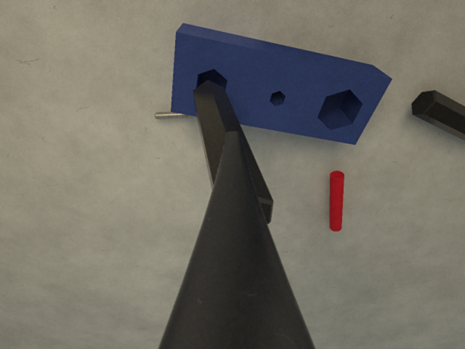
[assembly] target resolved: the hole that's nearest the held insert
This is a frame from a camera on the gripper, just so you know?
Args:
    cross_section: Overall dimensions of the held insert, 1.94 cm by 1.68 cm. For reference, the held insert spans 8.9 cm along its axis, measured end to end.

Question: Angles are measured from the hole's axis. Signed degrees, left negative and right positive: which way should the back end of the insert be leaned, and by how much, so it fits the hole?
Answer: -11°

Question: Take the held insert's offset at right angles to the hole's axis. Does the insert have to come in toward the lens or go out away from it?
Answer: in

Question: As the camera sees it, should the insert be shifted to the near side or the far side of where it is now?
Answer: the near side

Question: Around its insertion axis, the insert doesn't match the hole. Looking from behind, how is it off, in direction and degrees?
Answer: Counter-clockwise by 12°
